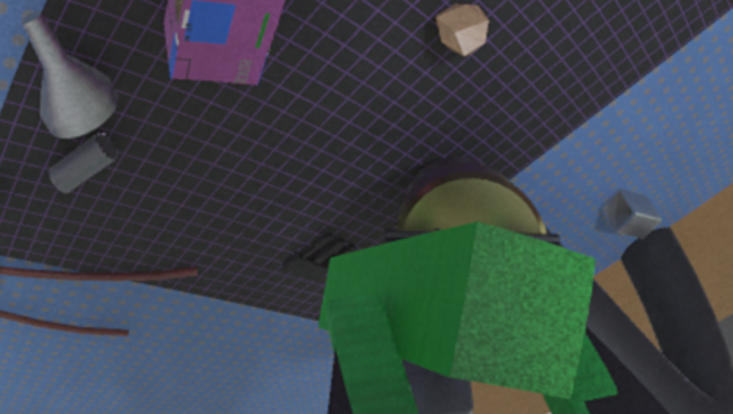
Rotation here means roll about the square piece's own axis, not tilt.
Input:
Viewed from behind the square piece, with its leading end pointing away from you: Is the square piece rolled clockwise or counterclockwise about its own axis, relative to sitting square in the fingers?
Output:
clockwise
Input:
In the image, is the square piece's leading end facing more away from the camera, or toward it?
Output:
away
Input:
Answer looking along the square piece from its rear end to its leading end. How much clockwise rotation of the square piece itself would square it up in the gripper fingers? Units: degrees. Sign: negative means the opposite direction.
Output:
-19
